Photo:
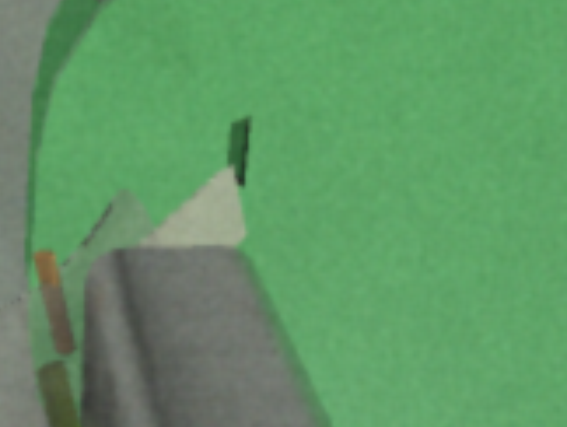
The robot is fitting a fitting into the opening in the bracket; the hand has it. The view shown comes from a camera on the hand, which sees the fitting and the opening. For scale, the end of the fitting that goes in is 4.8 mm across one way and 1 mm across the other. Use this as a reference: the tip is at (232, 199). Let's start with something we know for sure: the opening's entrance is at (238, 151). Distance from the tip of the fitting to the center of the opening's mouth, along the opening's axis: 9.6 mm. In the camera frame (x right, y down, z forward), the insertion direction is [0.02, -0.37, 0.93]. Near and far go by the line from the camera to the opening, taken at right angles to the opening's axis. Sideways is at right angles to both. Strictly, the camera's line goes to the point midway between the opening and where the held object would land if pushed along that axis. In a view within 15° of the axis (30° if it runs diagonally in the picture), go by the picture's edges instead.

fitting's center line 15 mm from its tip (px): (125, 298)
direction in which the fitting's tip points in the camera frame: [0.53, -0.37, 0.76]
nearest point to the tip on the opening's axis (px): (256, 205)
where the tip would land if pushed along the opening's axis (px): (215, 145)
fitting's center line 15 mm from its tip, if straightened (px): (265, 301)
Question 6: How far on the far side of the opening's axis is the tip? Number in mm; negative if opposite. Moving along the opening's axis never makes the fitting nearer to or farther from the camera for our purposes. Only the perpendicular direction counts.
-0.9
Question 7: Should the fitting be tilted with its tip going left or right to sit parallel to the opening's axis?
left
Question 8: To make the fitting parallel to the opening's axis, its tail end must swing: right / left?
right
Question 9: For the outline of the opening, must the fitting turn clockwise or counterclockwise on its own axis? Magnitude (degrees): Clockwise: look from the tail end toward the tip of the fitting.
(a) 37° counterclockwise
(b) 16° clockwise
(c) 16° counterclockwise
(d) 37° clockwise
b
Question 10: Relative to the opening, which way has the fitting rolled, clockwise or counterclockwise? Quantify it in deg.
16° counterclockwise
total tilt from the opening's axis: 31°
